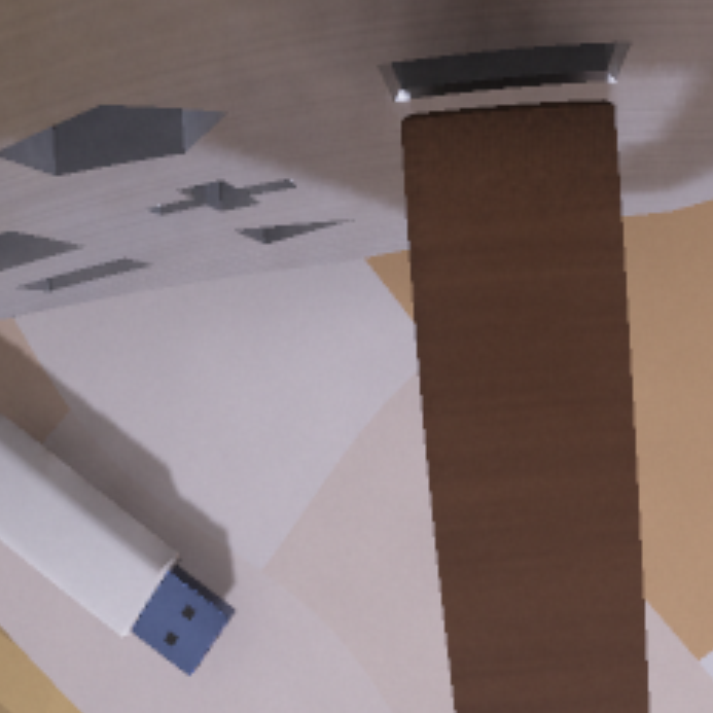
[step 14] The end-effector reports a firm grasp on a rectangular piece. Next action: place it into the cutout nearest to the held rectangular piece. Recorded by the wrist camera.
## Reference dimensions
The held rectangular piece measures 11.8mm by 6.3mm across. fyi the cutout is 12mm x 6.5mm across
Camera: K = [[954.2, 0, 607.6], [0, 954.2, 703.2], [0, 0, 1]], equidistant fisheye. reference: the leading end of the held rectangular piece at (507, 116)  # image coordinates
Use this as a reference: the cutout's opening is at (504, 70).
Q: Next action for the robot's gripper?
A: Move the rectangular piece 3.1 mm towards the camera. Then slide it straight in.
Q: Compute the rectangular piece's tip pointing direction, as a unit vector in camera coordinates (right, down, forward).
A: [-0.06, -0.93, -0.36]
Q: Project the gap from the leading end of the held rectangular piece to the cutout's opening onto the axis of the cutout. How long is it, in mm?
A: 2.0 mm
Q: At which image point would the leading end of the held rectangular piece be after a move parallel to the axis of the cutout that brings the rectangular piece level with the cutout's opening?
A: (505, 85)
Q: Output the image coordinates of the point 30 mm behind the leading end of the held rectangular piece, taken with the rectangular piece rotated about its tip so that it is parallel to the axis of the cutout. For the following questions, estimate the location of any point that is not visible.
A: (555, 606)
